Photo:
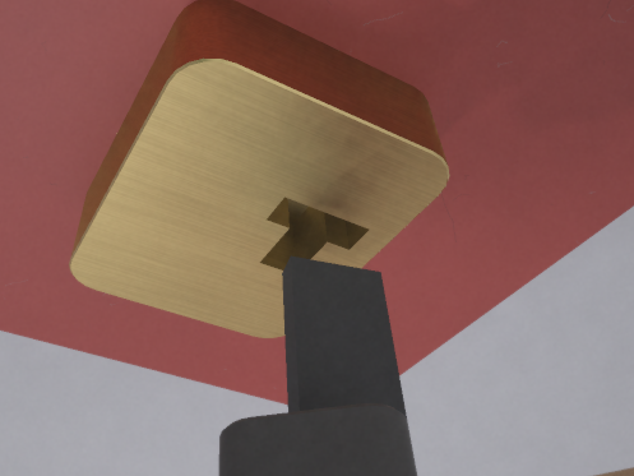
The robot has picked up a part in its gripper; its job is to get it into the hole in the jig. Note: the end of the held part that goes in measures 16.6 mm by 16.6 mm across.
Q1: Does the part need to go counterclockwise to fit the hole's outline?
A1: No
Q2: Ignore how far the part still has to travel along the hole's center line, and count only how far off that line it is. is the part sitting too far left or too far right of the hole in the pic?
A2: too far right
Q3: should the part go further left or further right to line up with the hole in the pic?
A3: further left
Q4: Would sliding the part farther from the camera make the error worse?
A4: Yes
